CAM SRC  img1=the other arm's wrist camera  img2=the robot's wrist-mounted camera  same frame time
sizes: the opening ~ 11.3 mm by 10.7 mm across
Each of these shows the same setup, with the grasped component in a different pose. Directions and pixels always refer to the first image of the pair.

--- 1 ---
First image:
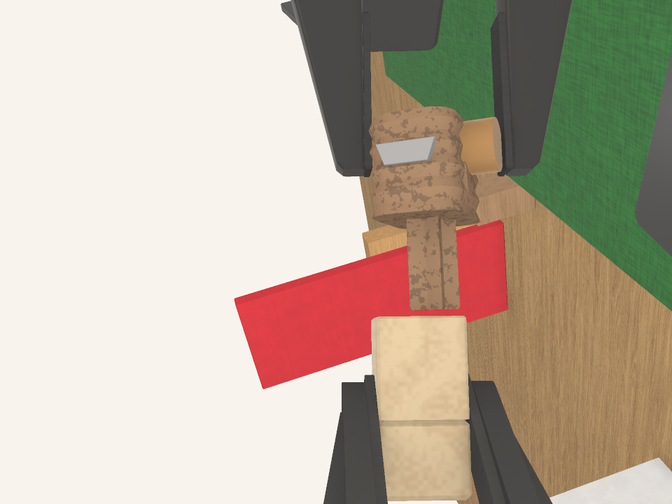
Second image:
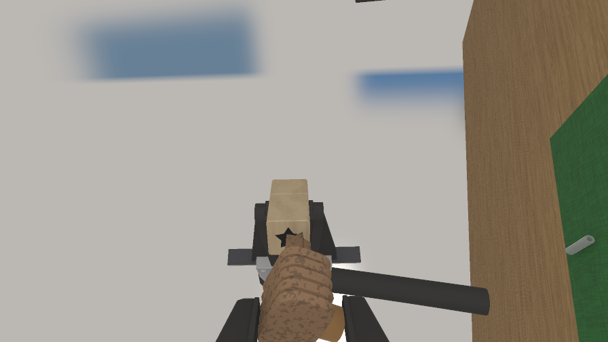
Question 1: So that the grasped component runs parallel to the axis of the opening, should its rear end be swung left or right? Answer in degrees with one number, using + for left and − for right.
-1

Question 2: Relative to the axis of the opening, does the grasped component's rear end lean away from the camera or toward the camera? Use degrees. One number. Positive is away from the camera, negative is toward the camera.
-2

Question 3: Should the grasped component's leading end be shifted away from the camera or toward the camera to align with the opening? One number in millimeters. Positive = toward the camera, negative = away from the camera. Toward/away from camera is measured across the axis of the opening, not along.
0

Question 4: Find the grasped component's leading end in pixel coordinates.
(432, 309)

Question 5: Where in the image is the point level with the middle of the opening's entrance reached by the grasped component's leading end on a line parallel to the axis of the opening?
(432, 317)

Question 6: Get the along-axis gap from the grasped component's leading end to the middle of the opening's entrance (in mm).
2 mm

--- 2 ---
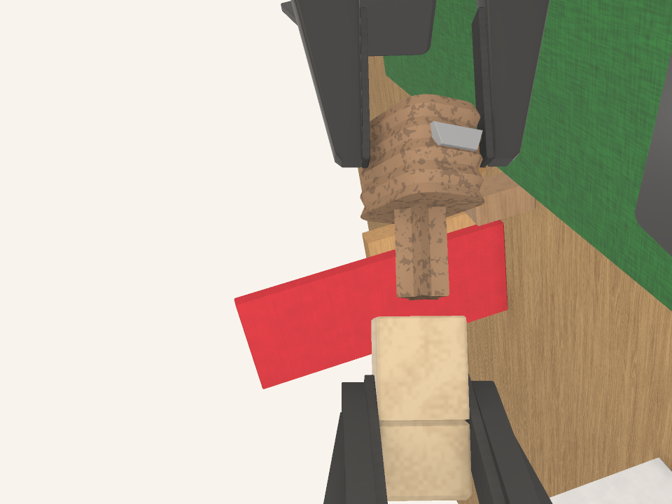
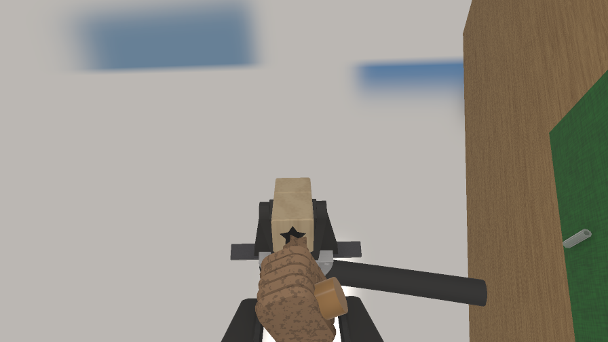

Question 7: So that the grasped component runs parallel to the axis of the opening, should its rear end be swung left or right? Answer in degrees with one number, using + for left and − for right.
-1

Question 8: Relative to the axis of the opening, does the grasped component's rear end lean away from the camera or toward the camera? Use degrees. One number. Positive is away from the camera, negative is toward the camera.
3

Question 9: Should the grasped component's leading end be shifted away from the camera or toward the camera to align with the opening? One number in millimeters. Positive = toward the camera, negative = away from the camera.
0

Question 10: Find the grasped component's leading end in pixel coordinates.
(423, 297)

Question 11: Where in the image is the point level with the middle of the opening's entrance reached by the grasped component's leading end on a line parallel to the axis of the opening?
(423, 317)

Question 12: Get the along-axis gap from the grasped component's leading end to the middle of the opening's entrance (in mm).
4 mm

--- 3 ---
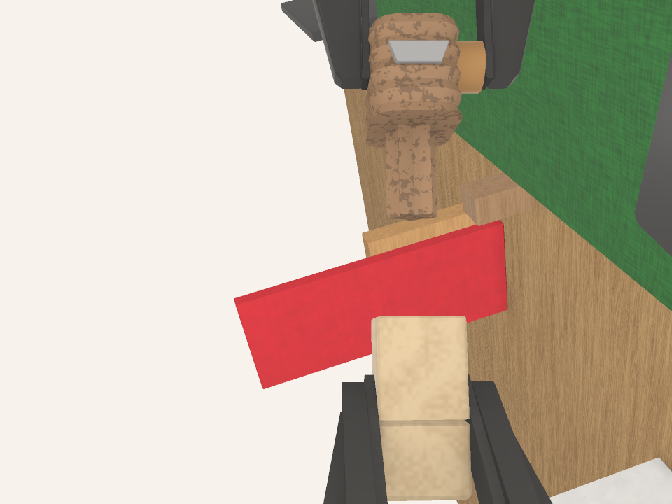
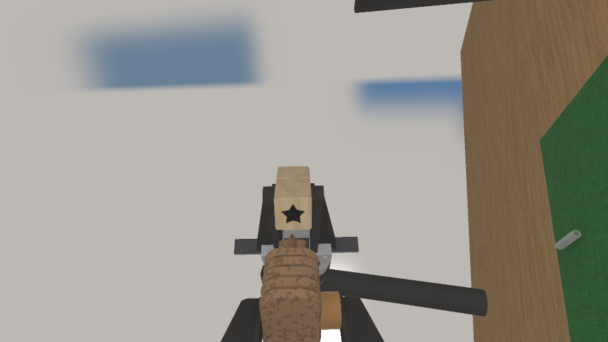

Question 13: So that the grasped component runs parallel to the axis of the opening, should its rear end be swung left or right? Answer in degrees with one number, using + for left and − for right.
0

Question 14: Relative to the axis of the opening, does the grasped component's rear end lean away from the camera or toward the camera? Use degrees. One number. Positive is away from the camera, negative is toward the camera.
0

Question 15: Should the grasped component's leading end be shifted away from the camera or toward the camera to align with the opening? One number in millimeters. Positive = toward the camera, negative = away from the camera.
0

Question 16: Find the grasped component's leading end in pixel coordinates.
(413, 217)

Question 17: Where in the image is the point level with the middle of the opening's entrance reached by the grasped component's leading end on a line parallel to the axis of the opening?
(415, 317)

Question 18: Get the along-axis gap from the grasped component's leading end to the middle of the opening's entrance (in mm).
21 mm
